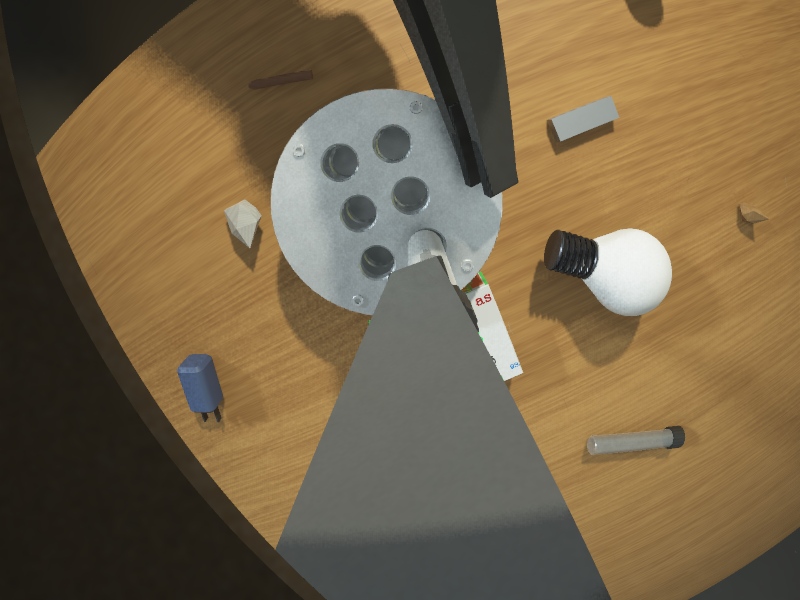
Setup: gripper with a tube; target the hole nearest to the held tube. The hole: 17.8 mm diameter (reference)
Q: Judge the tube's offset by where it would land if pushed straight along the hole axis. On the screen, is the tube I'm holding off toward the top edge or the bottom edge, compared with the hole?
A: top
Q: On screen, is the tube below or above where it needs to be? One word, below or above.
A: above
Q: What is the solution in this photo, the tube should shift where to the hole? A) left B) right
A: B
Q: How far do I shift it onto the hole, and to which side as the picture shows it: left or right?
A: 2 mm to the right
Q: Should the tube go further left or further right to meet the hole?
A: right
